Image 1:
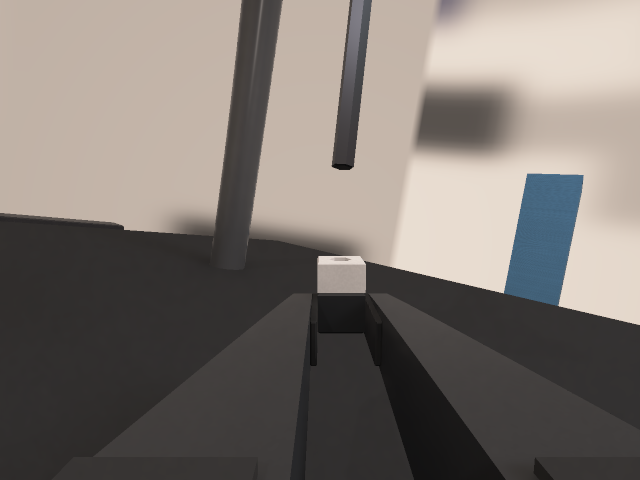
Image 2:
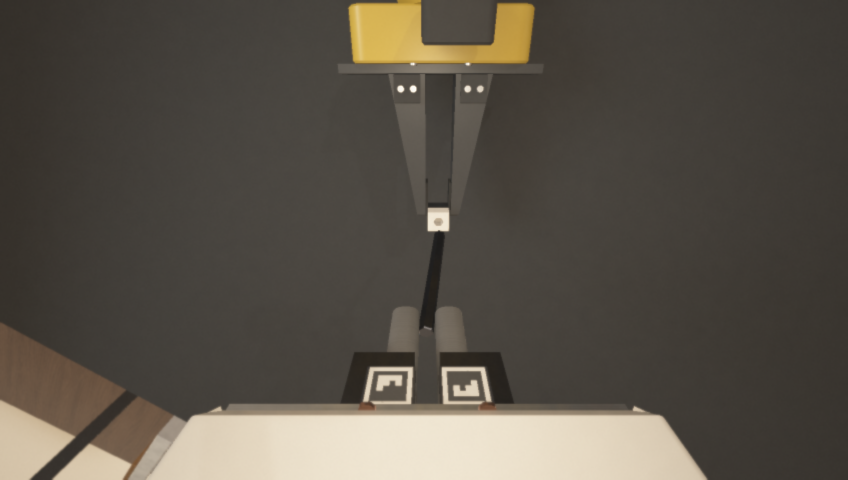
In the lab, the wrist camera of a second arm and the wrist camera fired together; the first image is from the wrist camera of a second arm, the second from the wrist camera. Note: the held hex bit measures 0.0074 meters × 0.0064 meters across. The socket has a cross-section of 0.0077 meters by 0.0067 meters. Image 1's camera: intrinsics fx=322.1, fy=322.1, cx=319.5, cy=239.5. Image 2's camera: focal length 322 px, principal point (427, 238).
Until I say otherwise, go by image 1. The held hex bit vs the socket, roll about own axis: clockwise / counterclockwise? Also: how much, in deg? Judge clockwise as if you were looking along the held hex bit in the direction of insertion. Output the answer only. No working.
18° clockwise
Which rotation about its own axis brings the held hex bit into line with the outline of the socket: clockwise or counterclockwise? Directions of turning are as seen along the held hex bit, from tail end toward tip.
counterclockwise
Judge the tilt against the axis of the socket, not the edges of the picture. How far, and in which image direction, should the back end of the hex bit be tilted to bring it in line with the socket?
6° to the left
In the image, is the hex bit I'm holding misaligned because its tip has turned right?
No
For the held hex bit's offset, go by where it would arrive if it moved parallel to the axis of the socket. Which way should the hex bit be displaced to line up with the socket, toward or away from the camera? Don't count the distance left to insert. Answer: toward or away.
away
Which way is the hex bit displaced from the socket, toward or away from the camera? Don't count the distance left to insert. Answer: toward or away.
toward
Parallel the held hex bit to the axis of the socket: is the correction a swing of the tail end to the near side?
yes
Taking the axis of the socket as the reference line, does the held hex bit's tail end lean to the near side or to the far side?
far side
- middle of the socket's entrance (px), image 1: (340, 259)
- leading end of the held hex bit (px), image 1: (342, 167)
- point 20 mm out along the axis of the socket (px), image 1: (340, 200)
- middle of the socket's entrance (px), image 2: (438, 222)
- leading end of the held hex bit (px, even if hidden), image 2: (439, 234)
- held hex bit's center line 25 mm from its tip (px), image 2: (436, 256)
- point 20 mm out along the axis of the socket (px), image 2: (439, 233)
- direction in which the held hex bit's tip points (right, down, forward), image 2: [0.11, -0.55, 0.83]
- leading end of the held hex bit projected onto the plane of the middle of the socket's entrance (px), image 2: (438, 216)
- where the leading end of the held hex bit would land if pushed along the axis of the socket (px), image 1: (341, 261)
